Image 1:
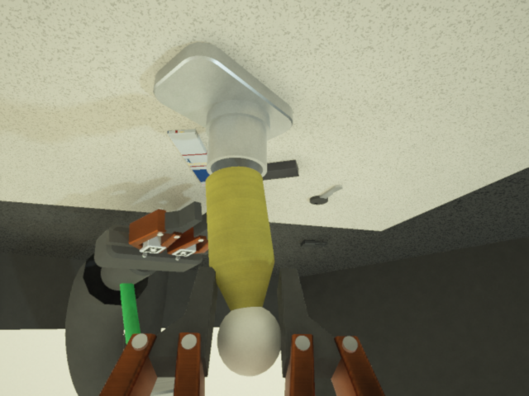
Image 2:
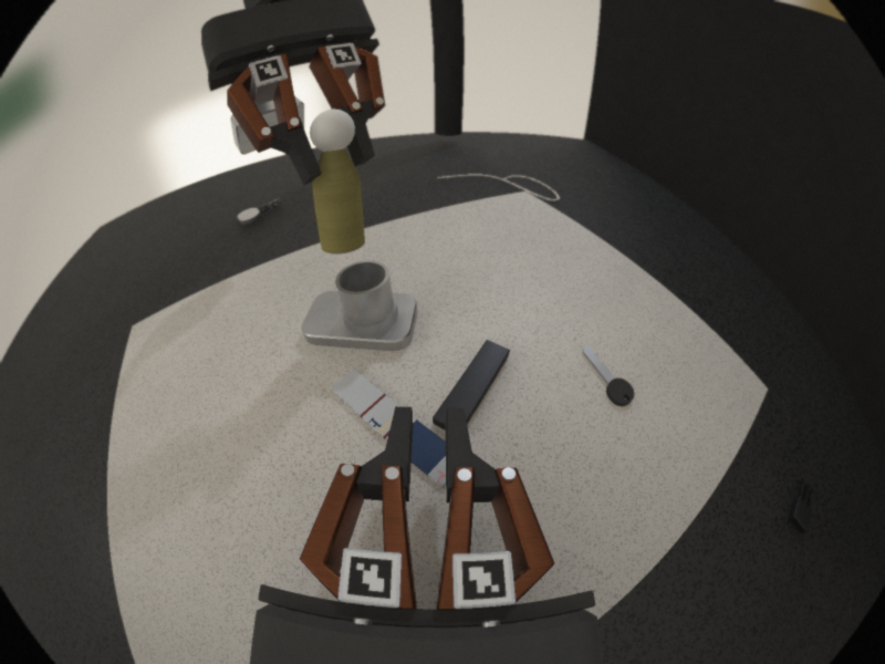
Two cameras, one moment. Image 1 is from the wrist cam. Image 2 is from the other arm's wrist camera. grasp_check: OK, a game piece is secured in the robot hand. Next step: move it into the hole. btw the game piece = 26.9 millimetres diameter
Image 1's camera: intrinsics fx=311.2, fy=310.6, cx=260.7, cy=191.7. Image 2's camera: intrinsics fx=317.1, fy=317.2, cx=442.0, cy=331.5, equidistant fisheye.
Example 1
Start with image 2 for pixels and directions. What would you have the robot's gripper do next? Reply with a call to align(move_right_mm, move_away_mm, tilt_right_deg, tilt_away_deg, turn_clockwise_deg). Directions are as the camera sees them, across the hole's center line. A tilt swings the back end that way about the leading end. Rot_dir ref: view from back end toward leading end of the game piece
align(6.9, -16.2, -5, -7, 0)
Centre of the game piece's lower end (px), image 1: (234, 181)
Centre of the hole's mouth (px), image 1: (236, 170)
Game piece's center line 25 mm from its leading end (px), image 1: (239, 230)
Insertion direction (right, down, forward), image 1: [0.00, -0.92, 0.39]
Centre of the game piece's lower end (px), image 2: (343, 244)
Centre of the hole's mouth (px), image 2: (362, 276)
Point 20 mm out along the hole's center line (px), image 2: (356, 247)
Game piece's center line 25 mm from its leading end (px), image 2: (338, 205)
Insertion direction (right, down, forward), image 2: [0.01, 0.67, 0.74]
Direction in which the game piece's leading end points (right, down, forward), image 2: [-0.03, 0.77, 0.64]
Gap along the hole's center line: 14.7 mm
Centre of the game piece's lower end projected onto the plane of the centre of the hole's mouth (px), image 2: (347, 264)
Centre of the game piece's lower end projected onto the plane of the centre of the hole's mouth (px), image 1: (235, 154)
